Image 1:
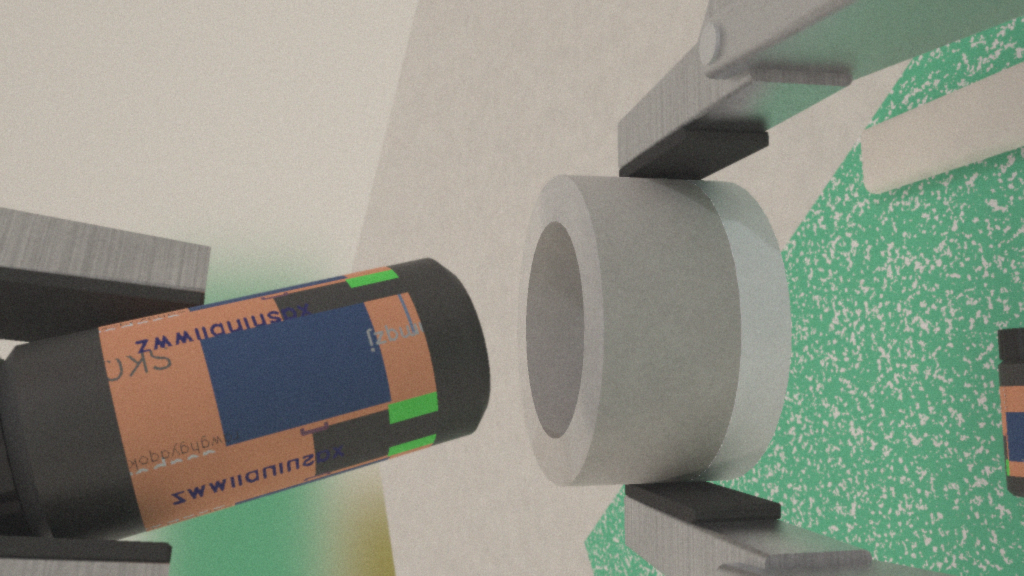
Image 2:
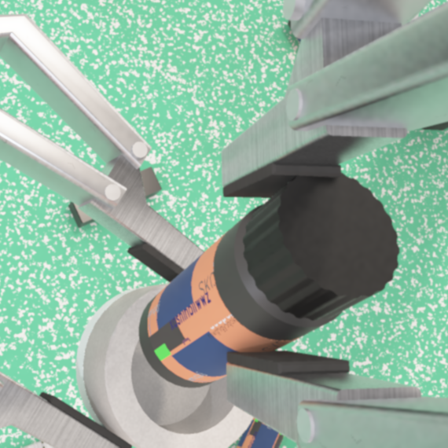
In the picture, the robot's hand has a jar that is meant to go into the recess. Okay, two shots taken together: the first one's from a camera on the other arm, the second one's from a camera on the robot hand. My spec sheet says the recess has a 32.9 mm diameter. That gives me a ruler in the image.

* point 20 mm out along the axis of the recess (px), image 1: (420, 329)
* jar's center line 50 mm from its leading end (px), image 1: (54, 446)
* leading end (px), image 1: (458, 342)
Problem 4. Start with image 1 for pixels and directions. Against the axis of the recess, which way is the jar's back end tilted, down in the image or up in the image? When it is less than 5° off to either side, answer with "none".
down
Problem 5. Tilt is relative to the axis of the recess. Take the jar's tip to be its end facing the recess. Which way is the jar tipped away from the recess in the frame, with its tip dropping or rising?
rising
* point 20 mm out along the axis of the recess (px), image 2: (224, 374)
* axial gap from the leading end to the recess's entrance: 16.4 mm
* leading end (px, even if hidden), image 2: (183, 339)
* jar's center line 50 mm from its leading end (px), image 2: (291, 264)
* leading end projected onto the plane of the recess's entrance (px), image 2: (157, 338)
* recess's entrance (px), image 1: (551, 329)
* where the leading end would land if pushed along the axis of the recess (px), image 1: (575, 342)
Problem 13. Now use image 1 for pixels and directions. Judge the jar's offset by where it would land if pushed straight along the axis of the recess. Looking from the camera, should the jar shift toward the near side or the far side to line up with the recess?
Far side
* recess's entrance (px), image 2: (189, 370)
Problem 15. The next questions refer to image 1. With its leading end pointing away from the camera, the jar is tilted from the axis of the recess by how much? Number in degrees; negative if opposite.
10
